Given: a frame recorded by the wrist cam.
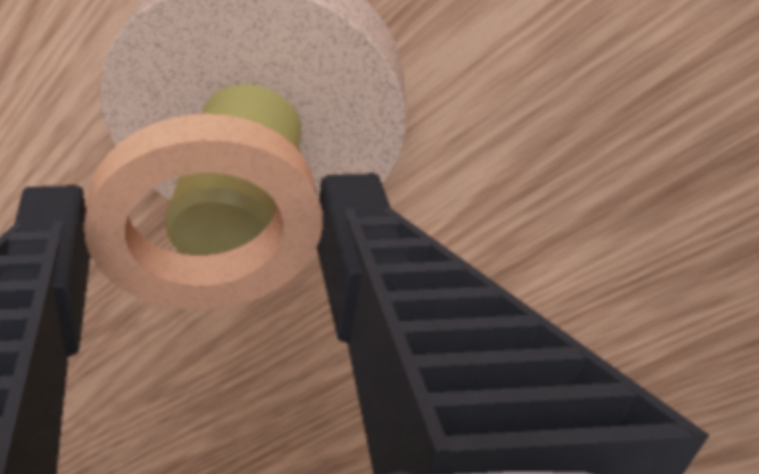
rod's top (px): [221, 240]
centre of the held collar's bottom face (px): [202, 203]
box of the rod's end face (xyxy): [171, 202, 273, 275]
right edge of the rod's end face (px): [272, 254]
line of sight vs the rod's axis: 49 deg
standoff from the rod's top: 8.7 mm
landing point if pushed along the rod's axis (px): [212, 171]
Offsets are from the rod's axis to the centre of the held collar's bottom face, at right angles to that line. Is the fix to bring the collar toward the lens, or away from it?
Away from the lens, 18.2 mm.
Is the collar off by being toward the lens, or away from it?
Toward the lens, 18.2 mm.
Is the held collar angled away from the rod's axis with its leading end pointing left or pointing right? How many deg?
14 deg left
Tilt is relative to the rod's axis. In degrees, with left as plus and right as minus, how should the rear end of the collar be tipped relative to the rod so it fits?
+14°
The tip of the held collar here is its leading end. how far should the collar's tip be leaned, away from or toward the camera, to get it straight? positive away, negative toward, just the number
-4°
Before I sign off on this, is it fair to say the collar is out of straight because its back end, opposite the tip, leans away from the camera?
No
